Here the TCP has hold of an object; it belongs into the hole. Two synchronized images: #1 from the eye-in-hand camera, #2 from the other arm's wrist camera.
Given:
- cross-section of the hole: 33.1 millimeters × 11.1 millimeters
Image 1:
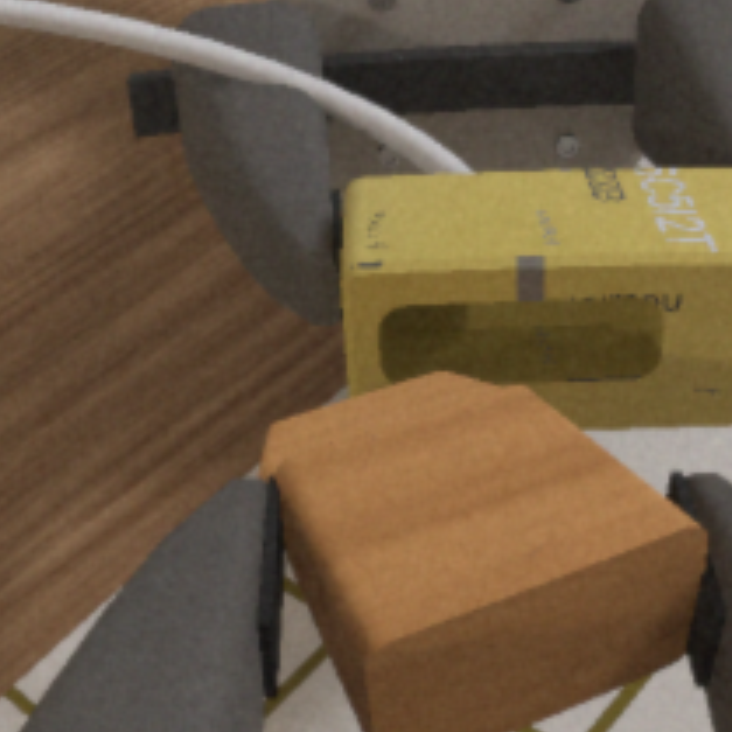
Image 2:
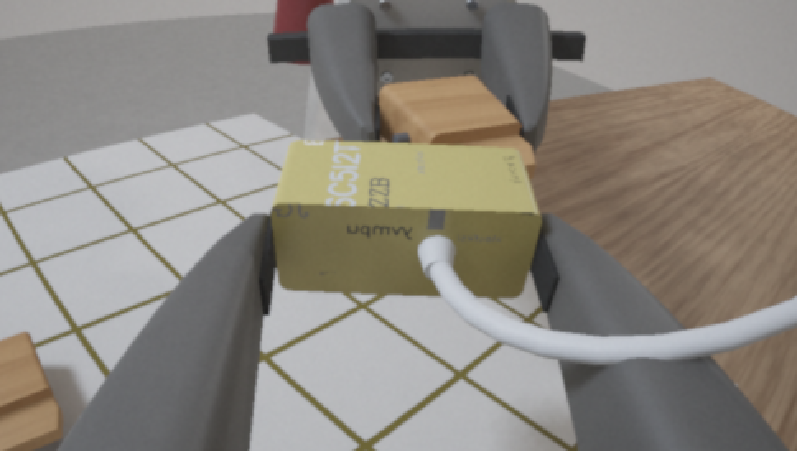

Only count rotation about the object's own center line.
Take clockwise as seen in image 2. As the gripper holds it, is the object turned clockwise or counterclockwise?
clockwise

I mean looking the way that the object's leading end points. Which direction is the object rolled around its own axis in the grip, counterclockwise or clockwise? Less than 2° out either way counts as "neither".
counterclockwise

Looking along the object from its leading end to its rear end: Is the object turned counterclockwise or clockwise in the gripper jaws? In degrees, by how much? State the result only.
clockwise, 5°

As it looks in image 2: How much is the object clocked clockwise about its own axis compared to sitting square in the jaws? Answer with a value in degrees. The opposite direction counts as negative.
5

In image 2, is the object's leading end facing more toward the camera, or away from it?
toward
